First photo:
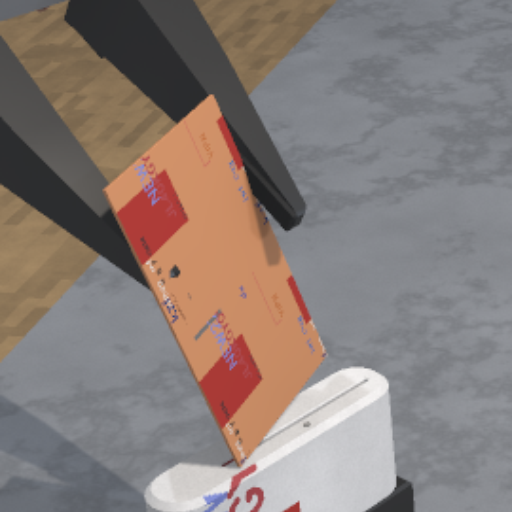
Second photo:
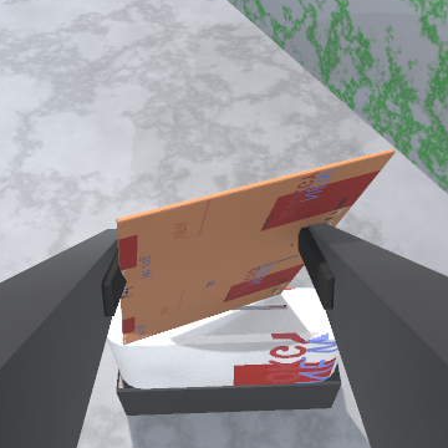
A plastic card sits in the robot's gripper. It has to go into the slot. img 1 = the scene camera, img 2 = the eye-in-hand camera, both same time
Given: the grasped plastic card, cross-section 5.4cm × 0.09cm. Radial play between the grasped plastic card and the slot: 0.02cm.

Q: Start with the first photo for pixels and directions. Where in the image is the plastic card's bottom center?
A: (285, 409)
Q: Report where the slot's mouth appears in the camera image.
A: (297, 420)
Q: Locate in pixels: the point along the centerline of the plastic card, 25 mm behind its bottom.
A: (251, 335)
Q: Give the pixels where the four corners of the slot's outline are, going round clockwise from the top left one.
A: (223, 462), (362, 379), (365, 381), (227, 464)
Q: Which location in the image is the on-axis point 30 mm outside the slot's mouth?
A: (286, 328)
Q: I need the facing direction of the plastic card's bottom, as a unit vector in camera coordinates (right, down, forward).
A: [0.28, 0.84, 0.47]
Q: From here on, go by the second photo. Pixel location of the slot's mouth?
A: (204, 308)
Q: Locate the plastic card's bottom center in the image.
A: (205, 317)
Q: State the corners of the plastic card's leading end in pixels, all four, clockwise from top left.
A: (127, 341), (276, 292), (277, 295), (128, 344)
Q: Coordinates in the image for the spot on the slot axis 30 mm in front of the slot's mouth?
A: (200, 255)
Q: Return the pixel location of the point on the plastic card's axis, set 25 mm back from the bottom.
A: (216, 292)
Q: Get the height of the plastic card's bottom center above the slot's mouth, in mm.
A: 2.2
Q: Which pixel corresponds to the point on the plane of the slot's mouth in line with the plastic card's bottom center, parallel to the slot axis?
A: (205, 320)
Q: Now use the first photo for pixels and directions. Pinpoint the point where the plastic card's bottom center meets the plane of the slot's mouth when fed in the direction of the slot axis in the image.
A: (285, 415)
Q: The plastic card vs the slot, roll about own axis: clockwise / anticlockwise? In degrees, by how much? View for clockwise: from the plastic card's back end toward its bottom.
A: 20° anticlockwise
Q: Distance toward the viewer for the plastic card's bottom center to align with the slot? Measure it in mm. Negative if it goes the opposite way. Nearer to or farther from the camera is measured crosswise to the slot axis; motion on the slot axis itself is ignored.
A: 3.1
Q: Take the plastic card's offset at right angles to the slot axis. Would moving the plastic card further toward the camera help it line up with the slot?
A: Yes
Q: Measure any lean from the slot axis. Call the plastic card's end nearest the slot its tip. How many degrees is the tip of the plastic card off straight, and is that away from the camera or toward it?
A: 4°, toward the camera
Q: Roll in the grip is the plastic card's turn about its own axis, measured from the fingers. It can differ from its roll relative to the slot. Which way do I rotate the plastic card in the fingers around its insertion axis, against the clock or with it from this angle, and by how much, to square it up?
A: With the clock, 19°
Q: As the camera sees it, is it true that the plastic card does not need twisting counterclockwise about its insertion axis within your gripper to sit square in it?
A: Yes
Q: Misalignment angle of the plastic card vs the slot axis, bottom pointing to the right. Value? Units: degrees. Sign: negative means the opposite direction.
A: 15
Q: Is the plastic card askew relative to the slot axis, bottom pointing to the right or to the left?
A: right
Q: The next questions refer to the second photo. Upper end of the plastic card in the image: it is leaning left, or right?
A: right
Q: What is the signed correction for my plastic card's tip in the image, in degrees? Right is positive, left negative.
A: 8°
